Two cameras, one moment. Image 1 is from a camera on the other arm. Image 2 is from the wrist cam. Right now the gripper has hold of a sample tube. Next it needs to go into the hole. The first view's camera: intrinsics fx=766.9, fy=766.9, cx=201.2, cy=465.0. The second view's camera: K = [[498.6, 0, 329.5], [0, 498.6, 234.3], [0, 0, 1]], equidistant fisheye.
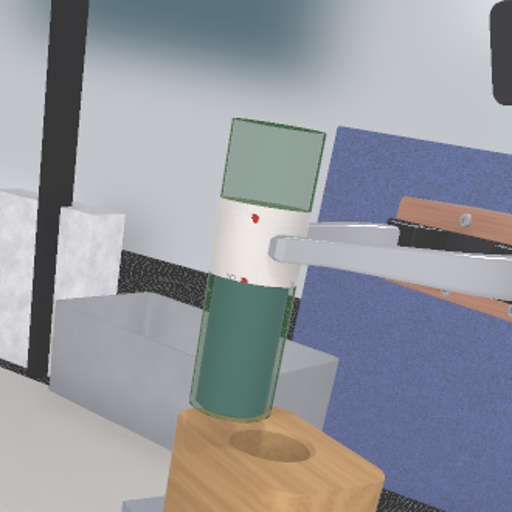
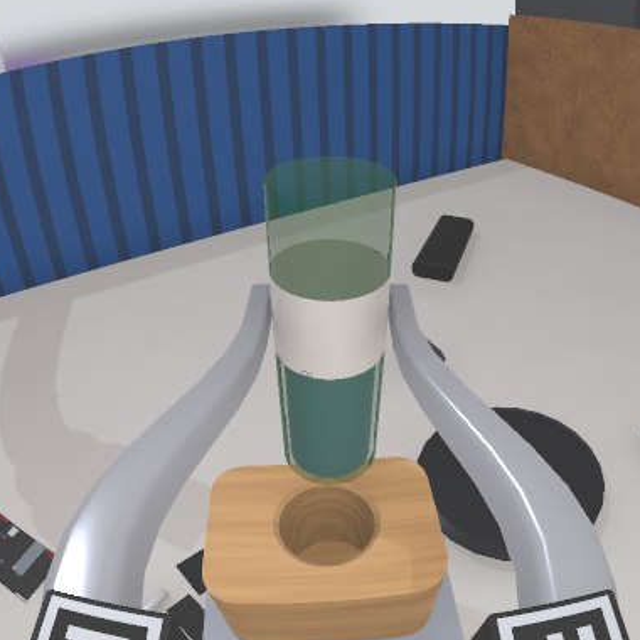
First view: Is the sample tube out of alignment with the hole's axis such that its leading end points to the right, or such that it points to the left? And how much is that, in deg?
1 degree right

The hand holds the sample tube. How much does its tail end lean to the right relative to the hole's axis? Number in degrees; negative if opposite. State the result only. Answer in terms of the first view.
-1

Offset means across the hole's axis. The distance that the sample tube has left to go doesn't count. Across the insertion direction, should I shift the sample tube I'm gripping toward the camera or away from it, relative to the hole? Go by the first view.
I should shift it away from the camera.

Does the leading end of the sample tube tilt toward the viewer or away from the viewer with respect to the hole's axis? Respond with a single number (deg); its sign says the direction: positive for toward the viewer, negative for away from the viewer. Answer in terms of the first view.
2

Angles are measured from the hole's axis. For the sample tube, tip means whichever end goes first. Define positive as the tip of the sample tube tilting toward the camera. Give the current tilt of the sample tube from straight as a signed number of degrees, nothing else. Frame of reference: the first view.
2
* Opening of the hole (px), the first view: (270, 442)
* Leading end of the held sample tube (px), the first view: (229, 409)
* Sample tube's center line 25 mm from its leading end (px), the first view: (242, 335)
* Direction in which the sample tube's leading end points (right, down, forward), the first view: [-0.15, 0.91, 0.38]
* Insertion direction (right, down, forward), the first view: [-0.16, 0.90, 0.41]
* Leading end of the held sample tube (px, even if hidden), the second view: (329, 450)
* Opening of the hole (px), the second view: (326, 520)
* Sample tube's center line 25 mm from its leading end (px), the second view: (329, 394)
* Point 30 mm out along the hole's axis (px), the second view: (322, 461)
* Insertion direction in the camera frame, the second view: [0.03, 0.90, 0.44]
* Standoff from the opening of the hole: 12.4 mm
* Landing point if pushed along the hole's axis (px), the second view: (331, 474)
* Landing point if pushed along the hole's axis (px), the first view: (223, 443)

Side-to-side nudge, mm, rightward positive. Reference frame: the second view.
-2.4 mm
